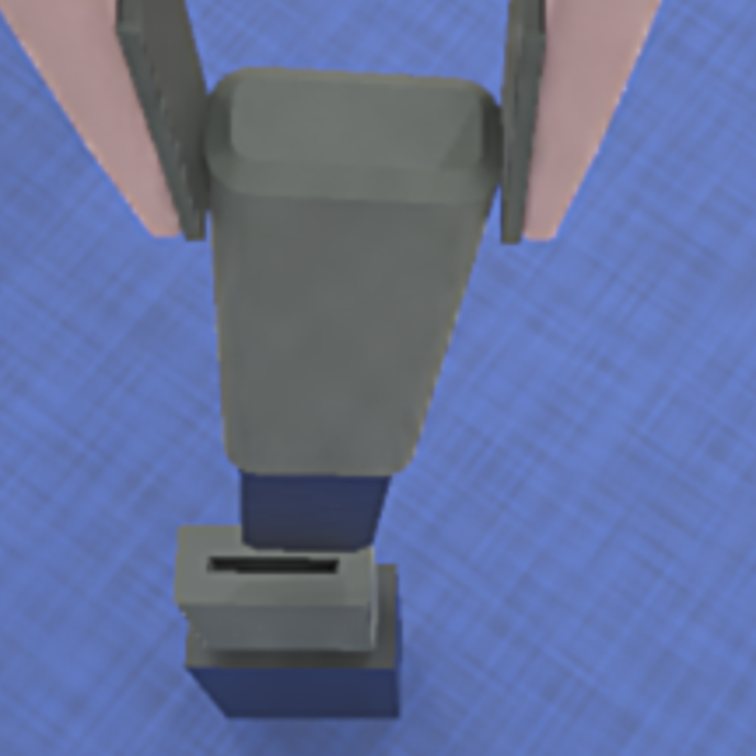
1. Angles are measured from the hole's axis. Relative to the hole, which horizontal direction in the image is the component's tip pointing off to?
Left

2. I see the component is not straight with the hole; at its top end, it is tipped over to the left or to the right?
It is tipped to the right.

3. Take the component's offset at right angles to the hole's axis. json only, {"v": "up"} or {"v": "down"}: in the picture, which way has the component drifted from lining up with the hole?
{"v": "up"}

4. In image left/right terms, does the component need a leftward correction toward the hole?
Yes

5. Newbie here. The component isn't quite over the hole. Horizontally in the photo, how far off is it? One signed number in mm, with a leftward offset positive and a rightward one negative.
-5.5 mm

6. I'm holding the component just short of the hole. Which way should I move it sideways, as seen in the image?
Left.
